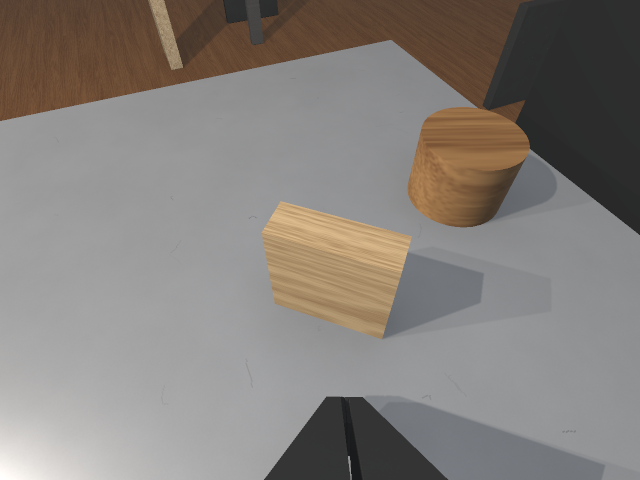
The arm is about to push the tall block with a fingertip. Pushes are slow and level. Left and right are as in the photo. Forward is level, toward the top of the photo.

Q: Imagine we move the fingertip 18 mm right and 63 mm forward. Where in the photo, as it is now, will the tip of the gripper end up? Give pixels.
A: [371, 290]

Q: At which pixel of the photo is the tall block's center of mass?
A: [334, 274]

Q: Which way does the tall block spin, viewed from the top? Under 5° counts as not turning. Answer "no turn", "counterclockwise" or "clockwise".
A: counterclockwise

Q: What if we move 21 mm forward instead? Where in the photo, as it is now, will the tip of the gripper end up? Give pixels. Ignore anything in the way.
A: [342, 365]

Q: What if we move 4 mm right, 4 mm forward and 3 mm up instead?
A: [354, 399]

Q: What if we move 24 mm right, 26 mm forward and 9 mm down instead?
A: [388, 363]

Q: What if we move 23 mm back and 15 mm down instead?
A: [344, 476]

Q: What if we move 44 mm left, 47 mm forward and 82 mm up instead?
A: [226, 208]
